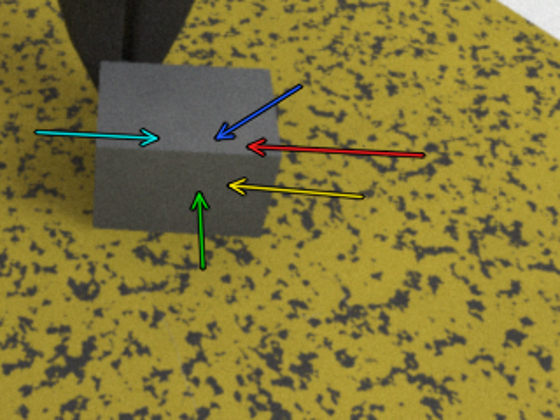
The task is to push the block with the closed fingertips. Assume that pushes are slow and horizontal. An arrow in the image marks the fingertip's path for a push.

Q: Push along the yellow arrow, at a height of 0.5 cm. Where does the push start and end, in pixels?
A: From (362, 196) to (230, 185)

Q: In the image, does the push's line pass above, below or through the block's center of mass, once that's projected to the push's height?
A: Through it

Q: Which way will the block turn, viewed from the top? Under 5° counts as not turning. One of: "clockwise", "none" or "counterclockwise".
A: none
